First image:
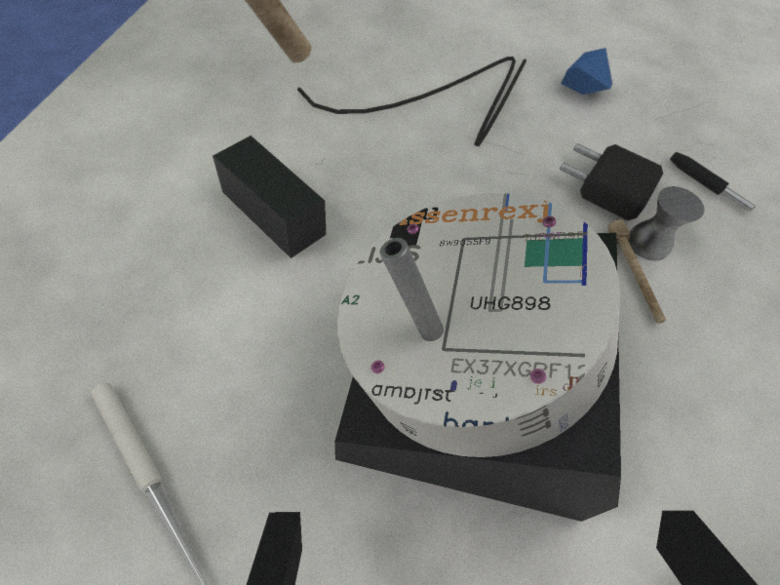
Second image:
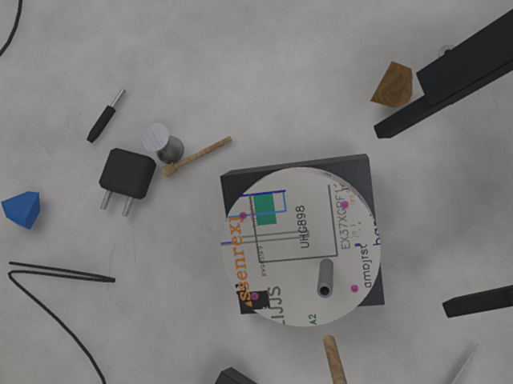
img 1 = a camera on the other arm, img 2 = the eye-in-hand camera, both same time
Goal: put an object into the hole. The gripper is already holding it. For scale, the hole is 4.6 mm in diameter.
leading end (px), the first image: [302, 55]
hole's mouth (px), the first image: [393, 248]
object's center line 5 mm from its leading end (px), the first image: [284, 30]
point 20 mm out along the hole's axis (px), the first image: [366, 190]
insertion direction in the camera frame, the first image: [0.31, 0.57, 0.76]
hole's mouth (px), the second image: [324, 290]
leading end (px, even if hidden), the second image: [328, 339]
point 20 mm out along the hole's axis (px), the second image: [323, 307]
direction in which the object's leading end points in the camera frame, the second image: [0.00, -0.27, 0.96]
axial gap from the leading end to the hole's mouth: 54 mm
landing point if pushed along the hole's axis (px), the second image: [330, 286]
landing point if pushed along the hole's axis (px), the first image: [397, 257]
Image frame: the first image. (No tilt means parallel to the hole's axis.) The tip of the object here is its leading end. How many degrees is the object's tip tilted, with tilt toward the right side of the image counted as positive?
10.8°
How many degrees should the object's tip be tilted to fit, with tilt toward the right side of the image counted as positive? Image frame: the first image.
-10.8°
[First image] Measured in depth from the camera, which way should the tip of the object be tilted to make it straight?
Toward the camera
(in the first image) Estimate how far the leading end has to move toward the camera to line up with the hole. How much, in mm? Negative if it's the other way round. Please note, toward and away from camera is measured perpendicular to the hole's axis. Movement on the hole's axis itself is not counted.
-4
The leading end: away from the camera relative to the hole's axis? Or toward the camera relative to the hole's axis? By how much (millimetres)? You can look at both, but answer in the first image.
4 mm toward
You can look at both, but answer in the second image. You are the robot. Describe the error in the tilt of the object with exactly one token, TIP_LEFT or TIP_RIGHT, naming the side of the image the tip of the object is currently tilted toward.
TIP_LEFT
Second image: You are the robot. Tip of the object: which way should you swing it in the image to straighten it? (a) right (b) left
a
